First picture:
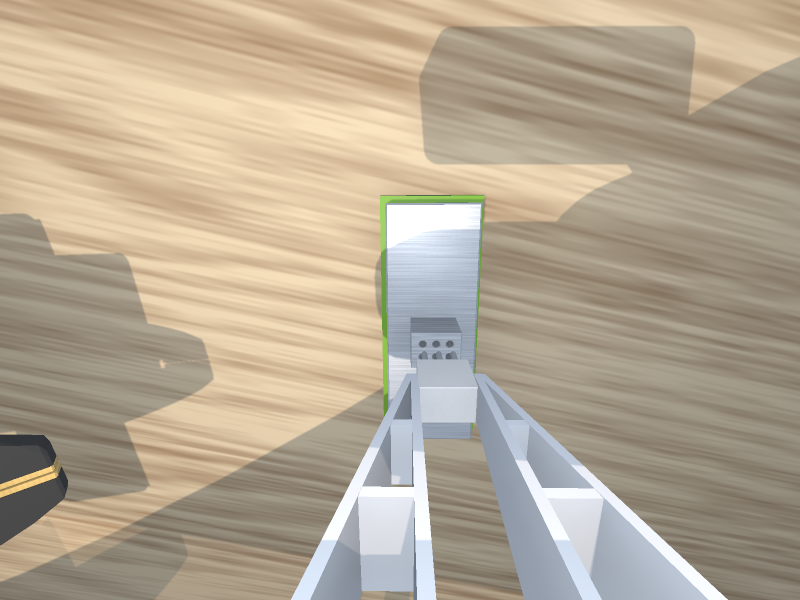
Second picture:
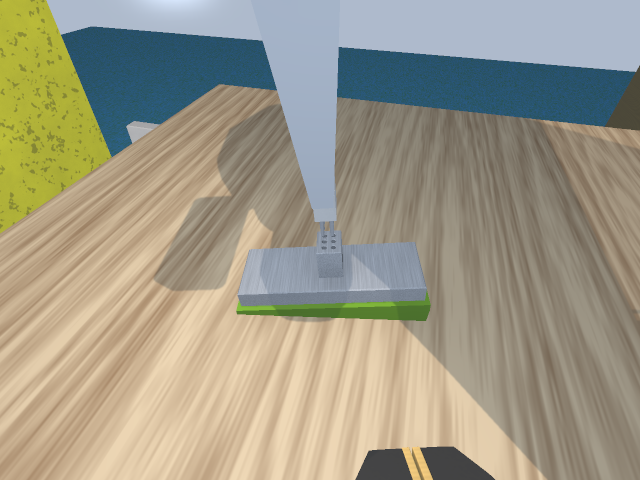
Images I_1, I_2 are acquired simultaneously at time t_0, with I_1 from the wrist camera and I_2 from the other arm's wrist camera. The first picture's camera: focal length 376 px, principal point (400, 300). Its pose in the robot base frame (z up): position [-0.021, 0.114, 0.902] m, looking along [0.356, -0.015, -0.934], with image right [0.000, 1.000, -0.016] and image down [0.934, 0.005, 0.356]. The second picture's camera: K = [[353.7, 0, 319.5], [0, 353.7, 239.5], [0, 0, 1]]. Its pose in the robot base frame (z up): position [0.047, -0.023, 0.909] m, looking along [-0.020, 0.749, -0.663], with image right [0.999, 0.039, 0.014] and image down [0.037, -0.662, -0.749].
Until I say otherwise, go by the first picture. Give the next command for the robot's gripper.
It's lined up and straight, so slide it straight in.

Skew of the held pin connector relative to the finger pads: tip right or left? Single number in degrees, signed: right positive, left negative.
-0.2
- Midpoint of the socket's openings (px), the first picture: (436, 350)
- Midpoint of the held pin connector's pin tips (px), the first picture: (438, 360)
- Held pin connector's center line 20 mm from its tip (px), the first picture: (444, 387)
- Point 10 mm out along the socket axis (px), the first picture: (438, 361)
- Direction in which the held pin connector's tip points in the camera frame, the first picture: [0.01, -0.26, 0.97]
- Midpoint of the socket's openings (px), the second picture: (328, 241)
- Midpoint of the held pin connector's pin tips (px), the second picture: (327, 229)
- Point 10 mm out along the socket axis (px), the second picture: (327, 227)
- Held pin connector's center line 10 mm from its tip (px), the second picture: (326, 214)
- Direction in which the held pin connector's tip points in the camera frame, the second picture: [0.09, 0.75, 0.66]
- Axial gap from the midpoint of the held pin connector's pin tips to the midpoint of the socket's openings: 8.8 mm
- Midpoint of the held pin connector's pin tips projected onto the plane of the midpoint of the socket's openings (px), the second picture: (328, 241)
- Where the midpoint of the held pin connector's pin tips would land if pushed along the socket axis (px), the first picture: (436, 350)
